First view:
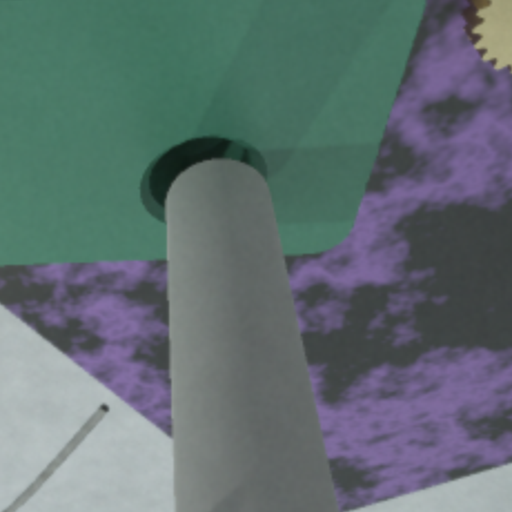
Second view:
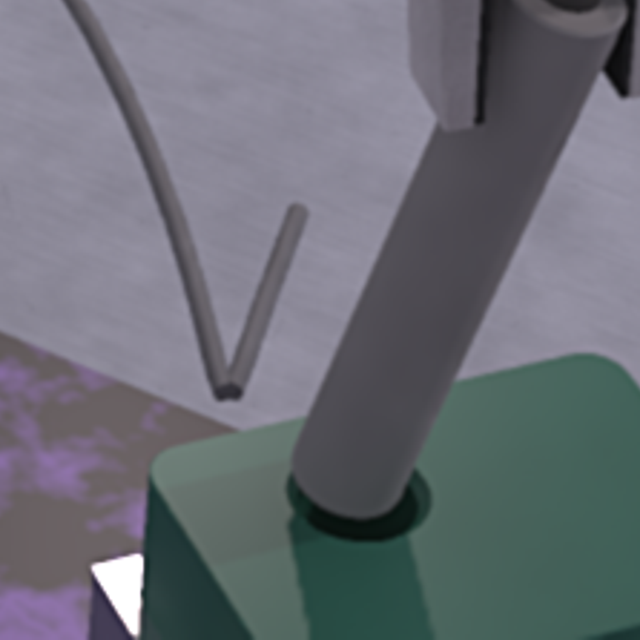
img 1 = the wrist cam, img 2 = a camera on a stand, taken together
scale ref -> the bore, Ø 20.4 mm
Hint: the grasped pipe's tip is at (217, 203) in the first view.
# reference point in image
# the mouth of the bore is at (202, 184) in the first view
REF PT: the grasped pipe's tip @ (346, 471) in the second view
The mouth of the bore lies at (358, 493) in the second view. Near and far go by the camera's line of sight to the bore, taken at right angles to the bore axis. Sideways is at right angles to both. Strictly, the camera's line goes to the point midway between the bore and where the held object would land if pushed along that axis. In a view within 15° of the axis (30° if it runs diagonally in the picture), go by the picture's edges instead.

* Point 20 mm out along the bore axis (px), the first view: (219, 256)
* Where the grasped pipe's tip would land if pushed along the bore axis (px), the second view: (344, 492)
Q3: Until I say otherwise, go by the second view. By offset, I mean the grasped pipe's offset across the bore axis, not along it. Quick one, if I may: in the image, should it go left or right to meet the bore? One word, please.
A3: right
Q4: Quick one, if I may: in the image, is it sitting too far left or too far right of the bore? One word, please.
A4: left
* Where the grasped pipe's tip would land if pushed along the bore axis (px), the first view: (213, 187)
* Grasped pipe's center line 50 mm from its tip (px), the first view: (237, 369)
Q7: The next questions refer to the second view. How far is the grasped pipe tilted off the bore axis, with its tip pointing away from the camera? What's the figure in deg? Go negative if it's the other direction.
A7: 7.1
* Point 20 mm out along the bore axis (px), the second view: (370, 400)
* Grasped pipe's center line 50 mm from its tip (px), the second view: (438, 269)
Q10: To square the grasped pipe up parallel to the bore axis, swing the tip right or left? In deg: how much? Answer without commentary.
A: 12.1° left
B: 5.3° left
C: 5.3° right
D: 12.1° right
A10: D
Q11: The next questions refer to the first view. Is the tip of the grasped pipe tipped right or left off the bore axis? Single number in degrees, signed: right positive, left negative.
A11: 3.3
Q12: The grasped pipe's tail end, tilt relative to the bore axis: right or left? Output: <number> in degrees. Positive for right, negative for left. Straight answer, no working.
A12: -3.3
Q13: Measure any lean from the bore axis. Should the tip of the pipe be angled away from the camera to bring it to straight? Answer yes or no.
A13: no
